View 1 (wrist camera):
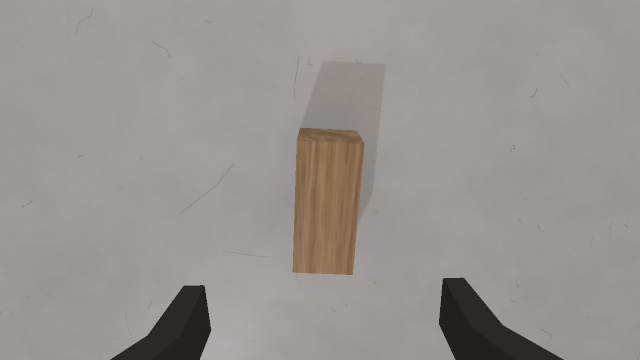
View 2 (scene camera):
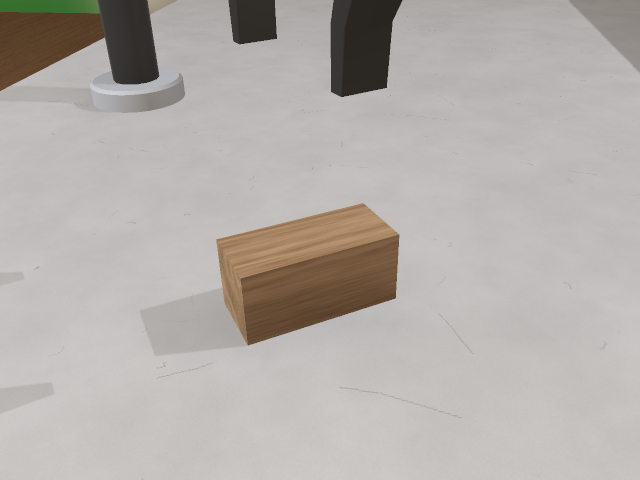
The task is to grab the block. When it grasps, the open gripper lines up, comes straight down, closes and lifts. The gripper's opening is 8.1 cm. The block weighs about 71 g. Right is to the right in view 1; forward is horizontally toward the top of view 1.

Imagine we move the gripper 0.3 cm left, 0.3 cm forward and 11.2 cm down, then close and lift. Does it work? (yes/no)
yes
